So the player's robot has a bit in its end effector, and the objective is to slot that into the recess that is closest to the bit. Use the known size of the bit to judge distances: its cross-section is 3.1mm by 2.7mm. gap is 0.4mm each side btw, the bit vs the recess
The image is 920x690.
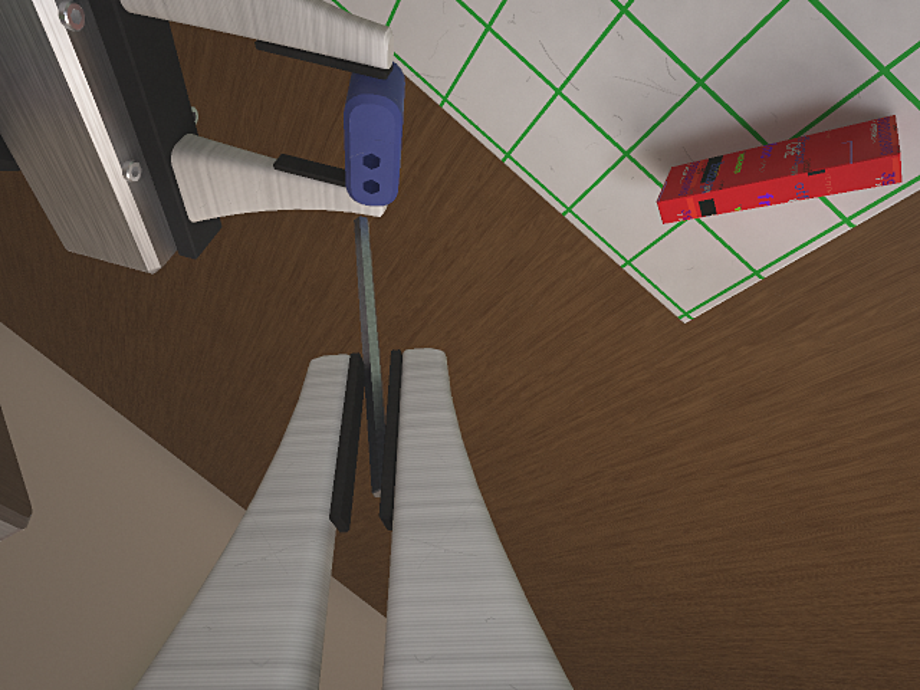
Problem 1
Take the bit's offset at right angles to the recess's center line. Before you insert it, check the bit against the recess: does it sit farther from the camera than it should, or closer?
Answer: Farther
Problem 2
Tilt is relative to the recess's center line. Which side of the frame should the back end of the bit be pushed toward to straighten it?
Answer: Left
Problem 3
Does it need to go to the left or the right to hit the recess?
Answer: right
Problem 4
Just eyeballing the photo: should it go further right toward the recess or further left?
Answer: It should go further right.
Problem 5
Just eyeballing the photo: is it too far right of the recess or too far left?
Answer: It's too far left.
